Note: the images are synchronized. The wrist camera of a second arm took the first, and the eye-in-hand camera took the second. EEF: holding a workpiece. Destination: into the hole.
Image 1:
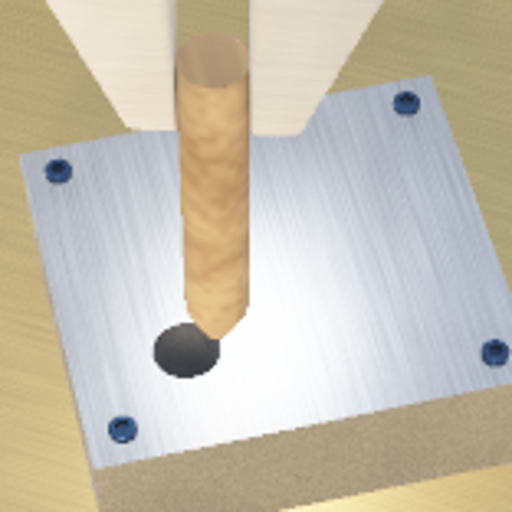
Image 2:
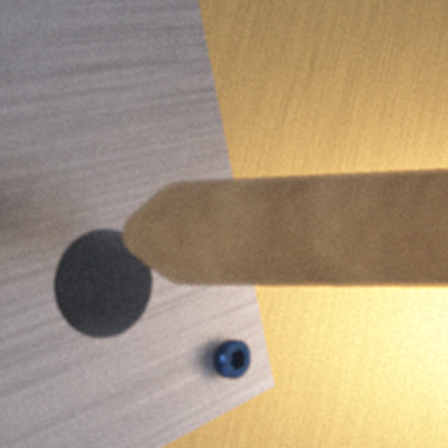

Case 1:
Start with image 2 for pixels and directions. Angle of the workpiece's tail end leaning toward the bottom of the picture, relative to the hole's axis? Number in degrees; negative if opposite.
-2

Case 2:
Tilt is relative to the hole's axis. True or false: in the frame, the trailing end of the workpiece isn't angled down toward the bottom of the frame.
True

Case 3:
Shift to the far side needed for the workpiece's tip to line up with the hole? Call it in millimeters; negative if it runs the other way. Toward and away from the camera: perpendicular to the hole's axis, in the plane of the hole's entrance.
0.5

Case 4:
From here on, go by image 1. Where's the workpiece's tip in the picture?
[217, 328]

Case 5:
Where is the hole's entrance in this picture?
[187, 350]

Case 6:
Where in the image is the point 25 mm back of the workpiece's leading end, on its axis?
[215, 212]

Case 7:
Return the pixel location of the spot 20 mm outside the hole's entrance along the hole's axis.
[179, 262]

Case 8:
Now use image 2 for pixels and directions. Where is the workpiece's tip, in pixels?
[141, 234]

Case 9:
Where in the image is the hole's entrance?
[105, 283]

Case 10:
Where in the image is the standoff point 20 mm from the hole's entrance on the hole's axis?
[268, 292]

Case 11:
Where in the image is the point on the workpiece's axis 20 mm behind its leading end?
[312, 230]

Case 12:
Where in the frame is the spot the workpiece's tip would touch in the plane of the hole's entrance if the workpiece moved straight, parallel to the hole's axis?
[103, 233]

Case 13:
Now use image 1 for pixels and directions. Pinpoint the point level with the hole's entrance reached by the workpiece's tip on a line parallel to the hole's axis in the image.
[218, 349]
